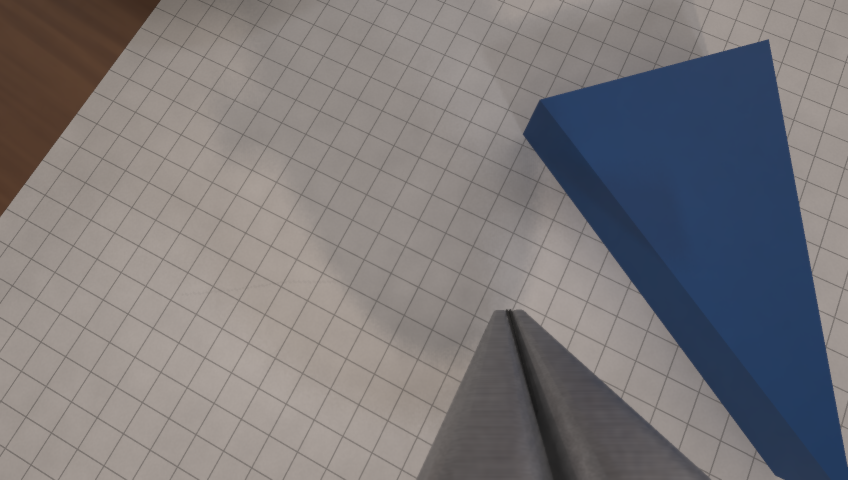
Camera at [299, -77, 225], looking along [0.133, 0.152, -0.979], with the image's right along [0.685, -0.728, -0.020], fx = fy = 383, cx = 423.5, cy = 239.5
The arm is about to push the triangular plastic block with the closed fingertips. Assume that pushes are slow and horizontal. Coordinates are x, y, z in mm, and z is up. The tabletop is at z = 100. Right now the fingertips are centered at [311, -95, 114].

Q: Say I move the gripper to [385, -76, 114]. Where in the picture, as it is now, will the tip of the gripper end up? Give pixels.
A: [615, 113]

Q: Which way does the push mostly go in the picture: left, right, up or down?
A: up

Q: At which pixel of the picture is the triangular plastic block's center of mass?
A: [686, 205]

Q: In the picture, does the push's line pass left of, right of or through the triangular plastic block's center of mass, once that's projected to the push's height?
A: Left of it

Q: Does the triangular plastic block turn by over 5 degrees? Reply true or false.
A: true
